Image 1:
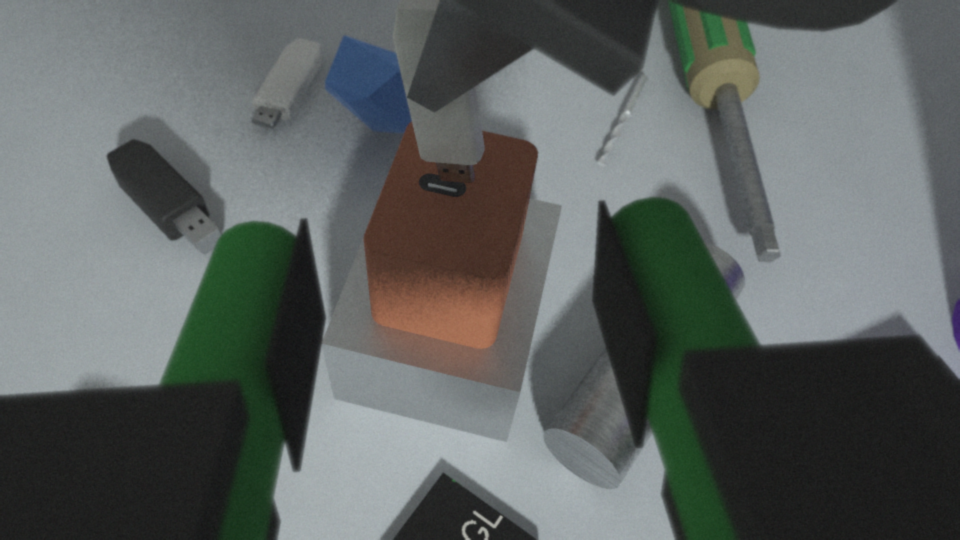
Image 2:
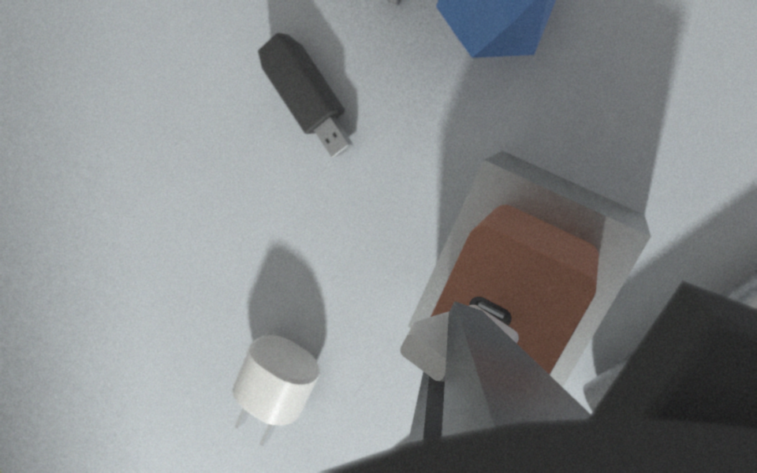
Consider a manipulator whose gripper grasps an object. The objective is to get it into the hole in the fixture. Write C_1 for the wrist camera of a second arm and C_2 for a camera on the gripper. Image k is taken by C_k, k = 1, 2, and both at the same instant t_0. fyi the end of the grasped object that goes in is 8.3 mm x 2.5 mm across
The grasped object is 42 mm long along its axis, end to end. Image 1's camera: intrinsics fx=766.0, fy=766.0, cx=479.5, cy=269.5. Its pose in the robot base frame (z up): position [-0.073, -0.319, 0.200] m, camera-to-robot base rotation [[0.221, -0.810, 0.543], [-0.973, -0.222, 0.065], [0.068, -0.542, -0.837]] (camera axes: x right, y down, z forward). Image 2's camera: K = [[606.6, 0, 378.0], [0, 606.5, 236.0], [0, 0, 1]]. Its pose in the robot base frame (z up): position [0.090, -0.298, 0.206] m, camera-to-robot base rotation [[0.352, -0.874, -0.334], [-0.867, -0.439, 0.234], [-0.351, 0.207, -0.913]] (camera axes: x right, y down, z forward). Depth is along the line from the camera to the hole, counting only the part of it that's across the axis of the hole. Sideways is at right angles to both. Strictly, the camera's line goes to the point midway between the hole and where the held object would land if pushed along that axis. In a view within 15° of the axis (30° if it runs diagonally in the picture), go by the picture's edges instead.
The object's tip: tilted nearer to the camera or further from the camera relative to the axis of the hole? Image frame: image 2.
Further
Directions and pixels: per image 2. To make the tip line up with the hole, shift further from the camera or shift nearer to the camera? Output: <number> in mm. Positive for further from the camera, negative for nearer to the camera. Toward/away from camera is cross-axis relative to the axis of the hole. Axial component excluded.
-0.4
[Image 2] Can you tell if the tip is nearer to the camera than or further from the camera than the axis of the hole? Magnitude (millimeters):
Further, 0.4 mm
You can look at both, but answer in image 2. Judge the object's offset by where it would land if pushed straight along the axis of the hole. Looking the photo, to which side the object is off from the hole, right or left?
Right
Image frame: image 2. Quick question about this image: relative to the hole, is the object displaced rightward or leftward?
It's displaced rightward.
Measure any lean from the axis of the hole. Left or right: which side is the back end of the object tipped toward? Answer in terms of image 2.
Left
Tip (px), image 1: (457, 178)
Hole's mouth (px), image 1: (442, 185)
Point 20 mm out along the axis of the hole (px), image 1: (445, 122)
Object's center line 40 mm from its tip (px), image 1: (425, 13)
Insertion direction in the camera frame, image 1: [-0.07, 0.54, 0.84]
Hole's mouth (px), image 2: (490, 311)
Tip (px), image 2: (499, 325)
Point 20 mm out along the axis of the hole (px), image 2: (473, 341)
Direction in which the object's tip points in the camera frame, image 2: [0.49, -0.01, 0.87]
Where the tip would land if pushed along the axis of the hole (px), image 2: (502, 319)
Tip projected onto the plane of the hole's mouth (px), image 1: (456, 189)
